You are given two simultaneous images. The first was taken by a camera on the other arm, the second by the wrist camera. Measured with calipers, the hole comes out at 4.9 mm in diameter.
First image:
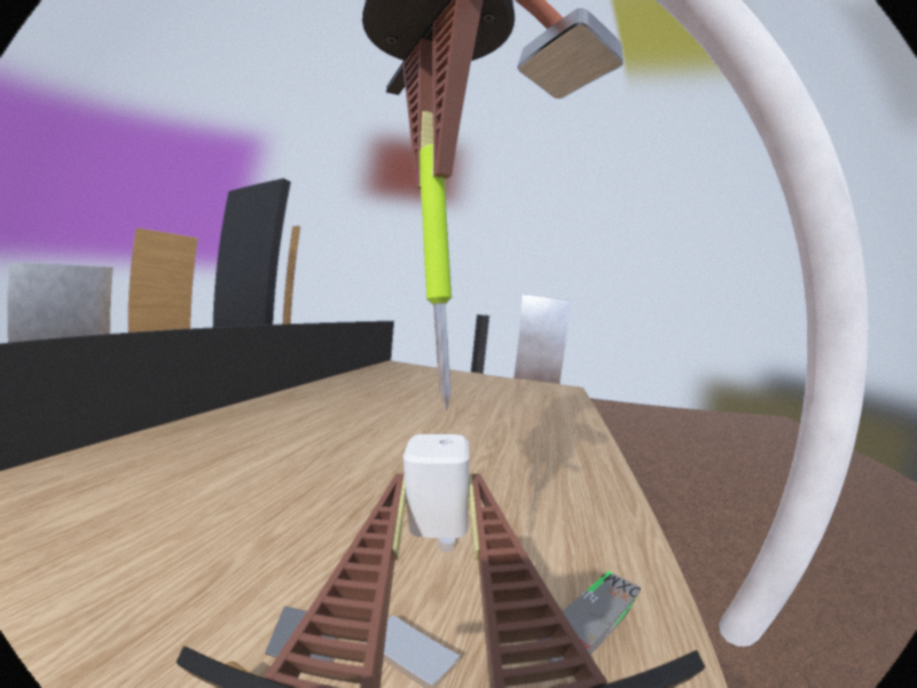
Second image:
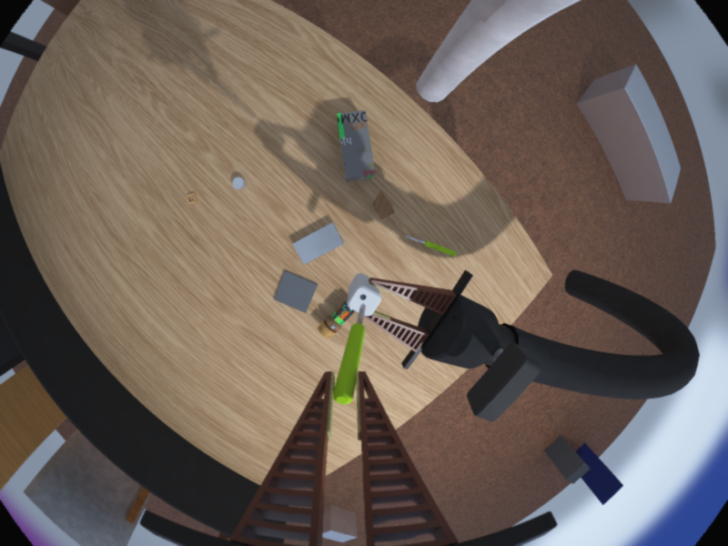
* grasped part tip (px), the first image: (446, 410)
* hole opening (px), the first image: (446, 441)
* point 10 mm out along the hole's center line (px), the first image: (445, 414)
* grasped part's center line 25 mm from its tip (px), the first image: (441, 334)
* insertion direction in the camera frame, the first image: [0.00, 0.99, 0.11]
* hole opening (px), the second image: (363, 297)
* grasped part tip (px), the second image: (363, 303)
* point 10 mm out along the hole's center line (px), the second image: (363, 302)
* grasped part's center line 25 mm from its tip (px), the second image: (360, 319)
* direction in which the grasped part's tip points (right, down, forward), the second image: [0.09, -0.31, 0.95]
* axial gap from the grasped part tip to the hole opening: 11 mm
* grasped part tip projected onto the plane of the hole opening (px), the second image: (363, 296)
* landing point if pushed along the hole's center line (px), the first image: (446, 441)
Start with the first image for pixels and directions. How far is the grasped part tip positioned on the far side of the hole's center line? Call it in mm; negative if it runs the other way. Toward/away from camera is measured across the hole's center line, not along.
0
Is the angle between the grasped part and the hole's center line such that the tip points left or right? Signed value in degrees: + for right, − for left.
3
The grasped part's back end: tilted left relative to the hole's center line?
yes
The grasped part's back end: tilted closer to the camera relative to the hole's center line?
no
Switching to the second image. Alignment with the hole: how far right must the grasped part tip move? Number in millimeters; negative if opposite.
0
